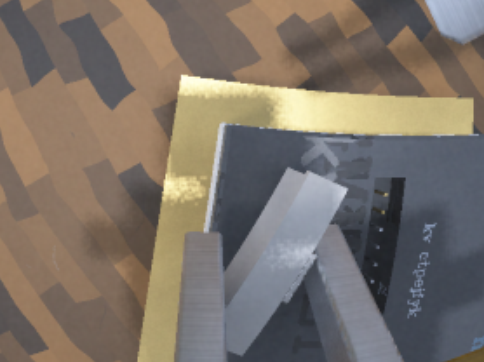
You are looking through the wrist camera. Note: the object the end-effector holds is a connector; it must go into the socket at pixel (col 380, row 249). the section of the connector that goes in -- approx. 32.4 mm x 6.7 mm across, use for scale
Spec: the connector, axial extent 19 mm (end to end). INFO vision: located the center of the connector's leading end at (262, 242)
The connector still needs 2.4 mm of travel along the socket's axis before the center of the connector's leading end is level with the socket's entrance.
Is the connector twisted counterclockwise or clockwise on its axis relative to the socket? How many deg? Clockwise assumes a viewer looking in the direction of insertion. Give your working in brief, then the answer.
Across its leading end, its midline runs from (221, 304) to (301, 174)
Matched to the socket, that would run from (250, 311) to (273, 166)
So it's rolled about 22° clockwise
So: Clockwise, 22 degrees
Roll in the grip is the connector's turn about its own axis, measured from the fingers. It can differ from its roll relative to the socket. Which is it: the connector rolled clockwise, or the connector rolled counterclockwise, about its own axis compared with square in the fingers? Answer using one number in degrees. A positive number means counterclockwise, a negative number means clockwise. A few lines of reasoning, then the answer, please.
Across its leading end, its midline runs from (221, 304) to (301, 174)
Square in the fingers, that would run from (261, 311) to (262, 166)
So it's rolled about 30° clockwise
So: -30
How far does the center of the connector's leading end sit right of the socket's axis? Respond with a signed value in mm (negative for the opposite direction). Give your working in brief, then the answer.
Leading end at (262, 242), socket at (380, 249)
Gap along the axis ≈ 2.4 mm
Pushed straight in, it lands at (260, 239)
Its miss has a component of 121.8 px left
Scale that way ≈ 4.66 px/mm
Offset = 121.8 / 4.66 = 26.1 mm
So: -26.1
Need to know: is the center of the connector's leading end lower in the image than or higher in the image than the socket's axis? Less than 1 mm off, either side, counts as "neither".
Higher
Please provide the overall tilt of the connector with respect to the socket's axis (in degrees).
0 degrees
